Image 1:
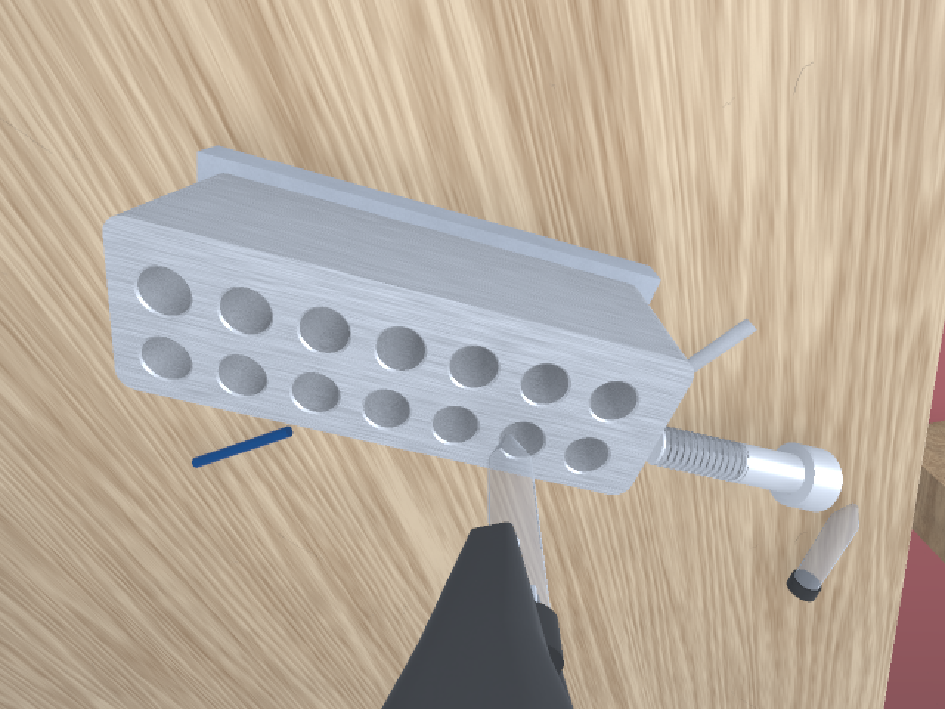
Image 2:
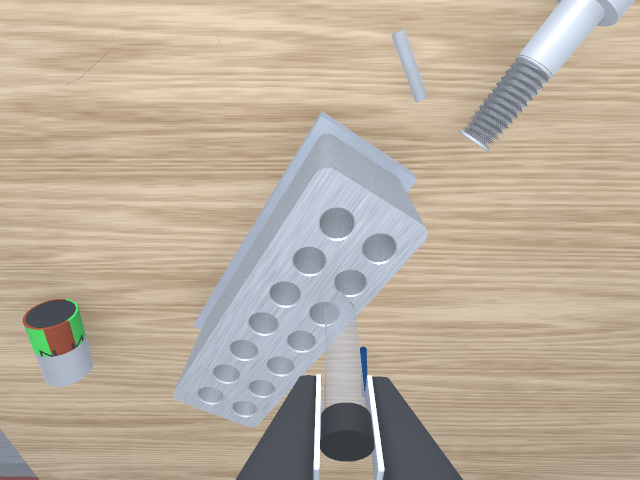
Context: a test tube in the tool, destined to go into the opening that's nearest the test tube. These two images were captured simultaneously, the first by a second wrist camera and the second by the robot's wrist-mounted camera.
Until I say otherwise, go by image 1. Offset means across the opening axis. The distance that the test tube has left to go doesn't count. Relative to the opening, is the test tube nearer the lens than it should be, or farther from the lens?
Nearer

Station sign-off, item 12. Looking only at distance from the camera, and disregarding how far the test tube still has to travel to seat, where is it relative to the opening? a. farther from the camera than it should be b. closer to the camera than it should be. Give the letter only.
b

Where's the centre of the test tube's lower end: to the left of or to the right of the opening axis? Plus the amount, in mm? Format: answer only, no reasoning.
left, 4.3 mm

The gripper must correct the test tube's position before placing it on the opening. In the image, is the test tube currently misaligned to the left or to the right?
To the left
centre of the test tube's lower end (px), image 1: (508, 438)
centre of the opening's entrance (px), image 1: (522, 441)
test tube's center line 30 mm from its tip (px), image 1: (513, 510)
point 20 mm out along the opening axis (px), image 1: (526, 485)
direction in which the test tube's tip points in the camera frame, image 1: [0.02, -0.49, 0.87]
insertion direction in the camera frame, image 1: [0.02, -0.49, 0.87]
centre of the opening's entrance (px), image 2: (350, 283)
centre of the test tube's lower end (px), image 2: (339, 293)
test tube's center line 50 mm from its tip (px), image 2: (344, 387)
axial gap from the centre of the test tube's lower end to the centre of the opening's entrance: 3.1 mm
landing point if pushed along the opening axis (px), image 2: (339, 289)
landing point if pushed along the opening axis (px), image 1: (507, 431)
